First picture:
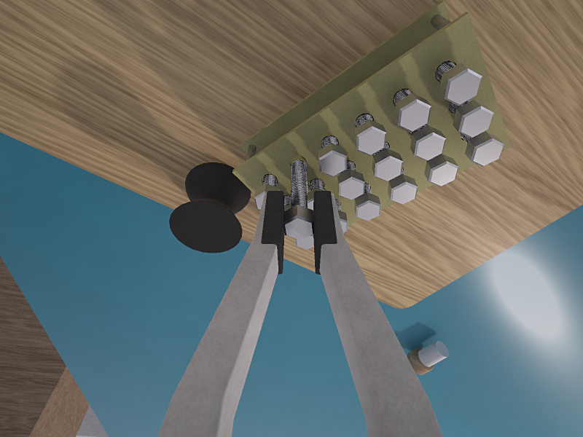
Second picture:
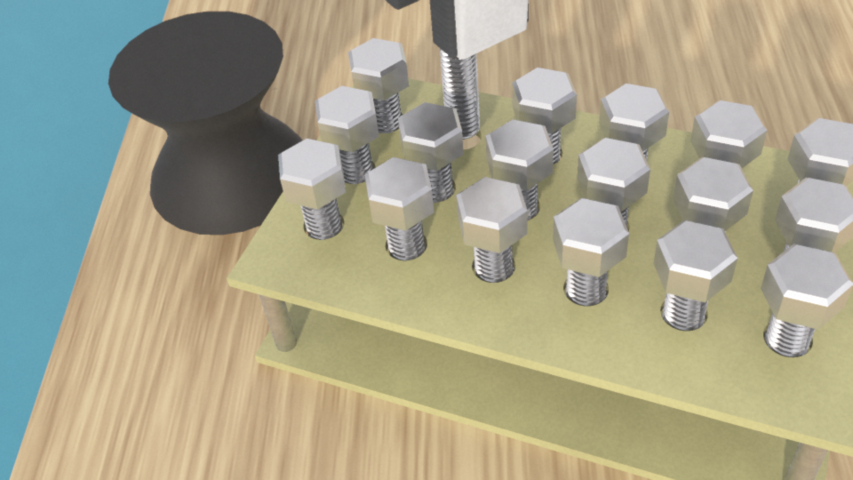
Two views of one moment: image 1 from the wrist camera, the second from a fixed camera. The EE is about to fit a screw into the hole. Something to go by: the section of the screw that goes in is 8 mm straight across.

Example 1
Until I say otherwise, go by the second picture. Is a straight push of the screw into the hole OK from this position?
Yes. It's lined up and straight, so push it straight in.

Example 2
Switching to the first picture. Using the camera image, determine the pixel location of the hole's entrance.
(298, 163)

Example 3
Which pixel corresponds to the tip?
(299, 165)

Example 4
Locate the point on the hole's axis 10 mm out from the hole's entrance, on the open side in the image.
(298, 173)

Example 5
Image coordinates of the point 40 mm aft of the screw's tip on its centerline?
(298, 216)

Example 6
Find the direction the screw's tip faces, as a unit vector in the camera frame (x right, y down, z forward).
[0.02, -0.67, 0.74]

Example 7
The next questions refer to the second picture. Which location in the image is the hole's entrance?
(462, 136)

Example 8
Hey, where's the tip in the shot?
(463, 128)

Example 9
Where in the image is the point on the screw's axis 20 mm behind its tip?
(458, 59)

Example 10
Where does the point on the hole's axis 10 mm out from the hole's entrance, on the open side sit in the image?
(460, 103)

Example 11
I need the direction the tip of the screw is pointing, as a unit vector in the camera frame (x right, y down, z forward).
[0.08, 0.66, 0.74]

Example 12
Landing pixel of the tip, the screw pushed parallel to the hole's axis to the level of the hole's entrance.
(463, 137)

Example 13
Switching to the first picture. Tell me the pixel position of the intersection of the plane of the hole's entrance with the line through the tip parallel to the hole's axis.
(299, 162)

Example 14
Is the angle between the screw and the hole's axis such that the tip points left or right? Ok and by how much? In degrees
0 degrees
